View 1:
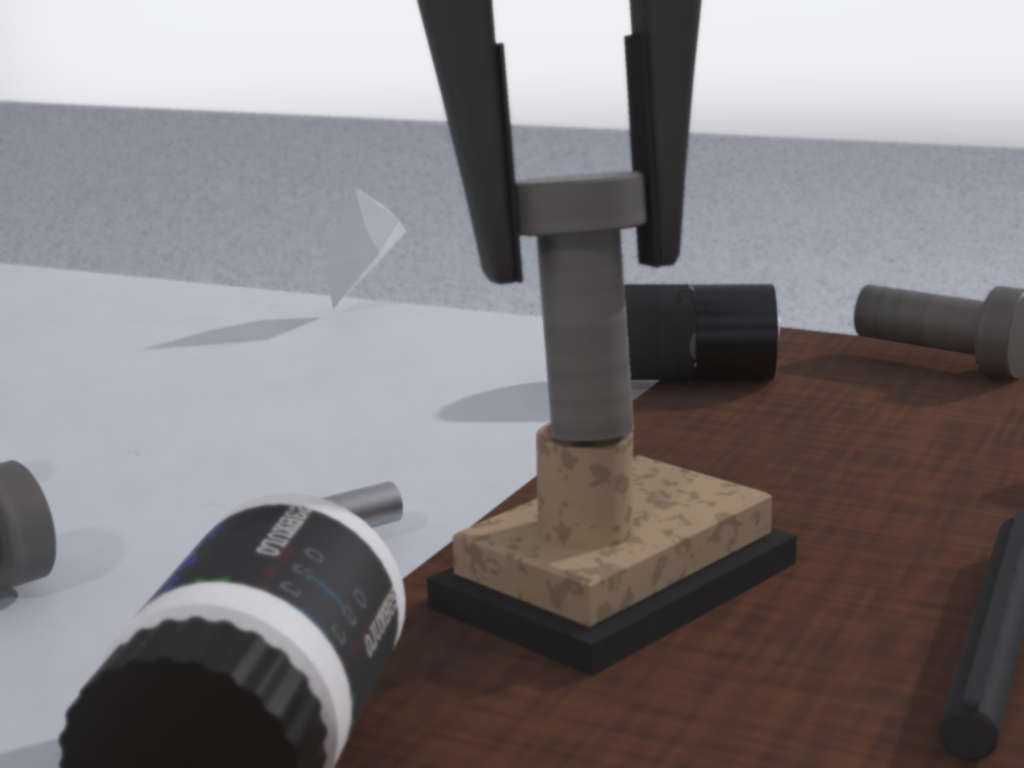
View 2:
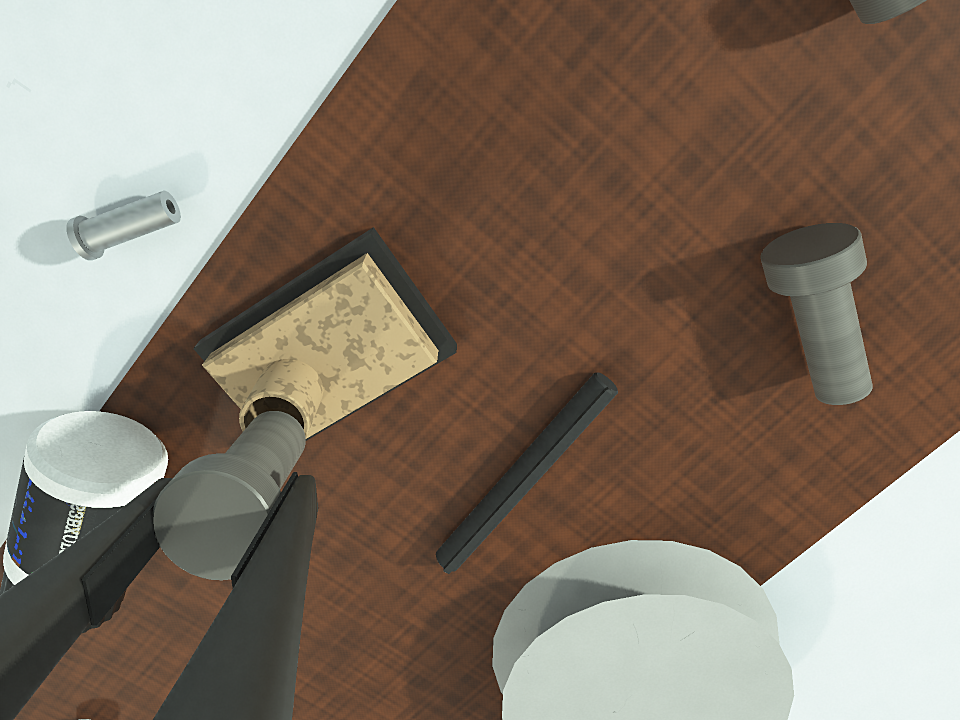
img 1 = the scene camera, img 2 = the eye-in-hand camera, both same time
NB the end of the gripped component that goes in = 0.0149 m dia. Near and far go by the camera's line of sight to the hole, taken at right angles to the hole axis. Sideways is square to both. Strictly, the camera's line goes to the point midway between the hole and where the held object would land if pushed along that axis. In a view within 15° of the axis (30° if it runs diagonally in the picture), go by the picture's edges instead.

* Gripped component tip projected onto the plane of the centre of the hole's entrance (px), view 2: (277, 435)
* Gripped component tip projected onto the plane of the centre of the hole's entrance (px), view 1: (592, 438)
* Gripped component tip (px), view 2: (276, 438)
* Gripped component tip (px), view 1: (592, 431)
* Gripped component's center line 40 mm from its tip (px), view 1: (576, 209)
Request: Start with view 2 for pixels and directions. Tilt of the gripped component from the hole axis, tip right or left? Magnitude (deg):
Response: Right, 5°
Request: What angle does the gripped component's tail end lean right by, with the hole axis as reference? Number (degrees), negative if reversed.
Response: -5
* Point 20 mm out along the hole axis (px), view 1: (583, 326)
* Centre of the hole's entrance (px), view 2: (274, 423)
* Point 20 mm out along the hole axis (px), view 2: (252, 466)
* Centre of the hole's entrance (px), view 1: (584, 432)
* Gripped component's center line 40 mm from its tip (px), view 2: (222, 514)
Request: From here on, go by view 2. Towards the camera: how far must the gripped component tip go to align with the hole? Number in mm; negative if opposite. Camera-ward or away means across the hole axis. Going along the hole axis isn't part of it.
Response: 3.0
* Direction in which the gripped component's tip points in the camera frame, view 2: [0.02, -0.29, 0.96]
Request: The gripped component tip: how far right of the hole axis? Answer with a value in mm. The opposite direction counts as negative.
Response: 2.1
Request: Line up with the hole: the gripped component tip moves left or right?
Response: Left
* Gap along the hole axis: 1.2 mm
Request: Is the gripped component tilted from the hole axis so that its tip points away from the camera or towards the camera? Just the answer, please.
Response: Away
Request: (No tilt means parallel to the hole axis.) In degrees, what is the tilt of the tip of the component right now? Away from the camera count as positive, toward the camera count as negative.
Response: +7°
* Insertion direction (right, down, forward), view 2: [0.00, -0.43, 0.90]
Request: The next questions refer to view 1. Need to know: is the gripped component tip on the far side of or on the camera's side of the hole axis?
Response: Camera's side
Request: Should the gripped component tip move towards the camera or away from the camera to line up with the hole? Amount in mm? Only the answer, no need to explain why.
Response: Away, 3.4 mm
